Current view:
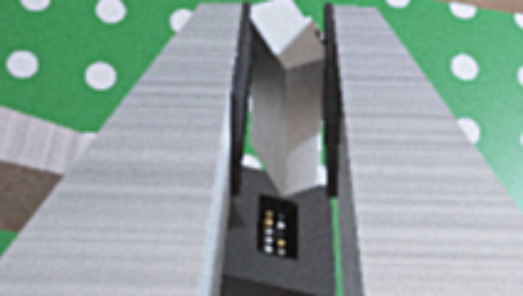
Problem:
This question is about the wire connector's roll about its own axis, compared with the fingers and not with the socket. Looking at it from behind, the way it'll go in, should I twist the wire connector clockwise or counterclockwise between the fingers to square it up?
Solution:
clockwise
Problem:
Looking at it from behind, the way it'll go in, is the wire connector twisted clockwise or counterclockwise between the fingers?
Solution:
counterclockwise
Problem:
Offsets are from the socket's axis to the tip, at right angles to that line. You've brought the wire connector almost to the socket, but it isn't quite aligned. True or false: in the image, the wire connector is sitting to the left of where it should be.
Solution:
True
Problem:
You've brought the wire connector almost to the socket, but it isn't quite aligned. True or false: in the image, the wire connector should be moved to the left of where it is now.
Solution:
False
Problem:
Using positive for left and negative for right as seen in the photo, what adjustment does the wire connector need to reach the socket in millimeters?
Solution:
-3.1 mm
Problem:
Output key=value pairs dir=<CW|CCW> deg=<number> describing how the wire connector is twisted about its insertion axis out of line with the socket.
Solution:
dir=CCW deg=25
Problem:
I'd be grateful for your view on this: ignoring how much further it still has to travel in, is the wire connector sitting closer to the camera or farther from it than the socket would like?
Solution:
farther
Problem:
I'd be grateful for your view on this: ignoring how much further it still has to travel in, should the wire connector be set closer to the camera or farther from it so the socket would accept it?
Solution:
closer
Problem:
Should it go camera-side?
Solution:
Yes.
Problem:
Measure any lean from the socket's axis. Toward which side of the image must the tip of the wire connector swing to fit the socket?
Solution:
Left
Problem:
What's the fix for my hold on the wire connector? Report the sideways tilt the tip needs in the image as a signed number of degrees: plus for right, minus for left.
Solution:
-14°
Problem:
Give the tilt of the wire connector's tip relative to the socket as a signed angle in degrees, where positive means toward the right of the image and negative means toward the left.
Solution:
+14°
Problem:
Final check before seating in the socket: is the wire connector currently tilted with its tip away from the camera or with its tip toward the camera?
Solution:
It is tilted with its tip 11° away from the camera.
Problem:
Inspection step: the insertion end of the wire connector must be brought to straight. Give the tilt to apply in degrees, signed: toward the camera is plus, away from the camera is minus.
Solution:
11°
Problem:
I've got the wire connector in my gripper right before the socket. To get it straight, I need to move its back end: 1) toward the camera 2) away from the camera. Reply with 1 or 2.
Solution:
2
